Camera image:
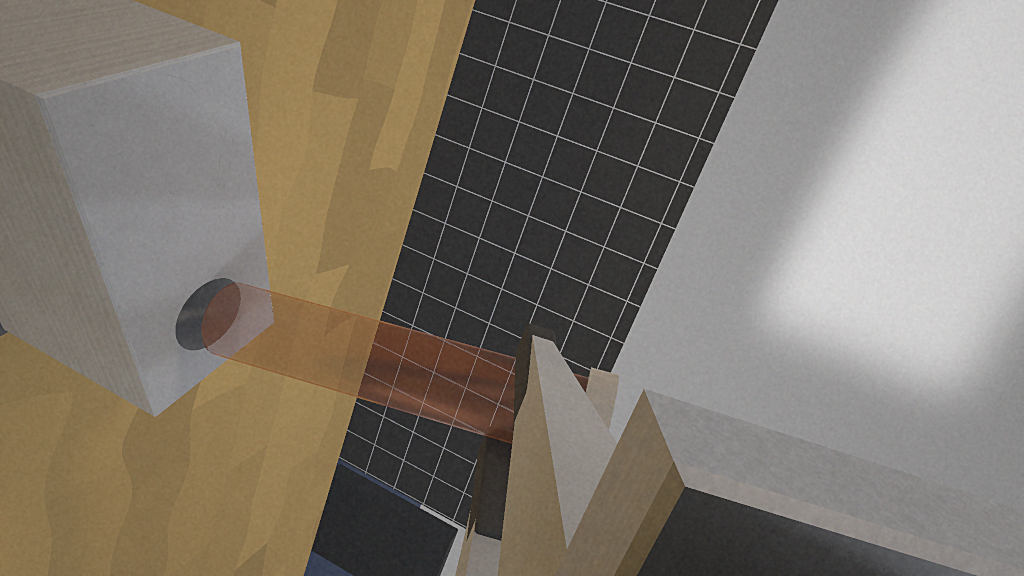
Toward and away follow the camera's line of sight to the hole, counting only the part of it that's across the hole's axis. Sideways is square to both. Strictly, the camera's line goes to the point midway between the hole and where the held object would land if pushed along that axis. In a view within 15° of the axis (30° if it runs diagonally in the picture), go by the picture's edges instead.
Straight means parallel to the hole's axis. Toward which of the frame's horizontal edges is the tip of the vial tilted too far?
Toward the bottom edge
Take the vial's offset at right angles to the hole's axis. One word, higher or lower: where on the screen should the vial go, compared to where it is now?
lower
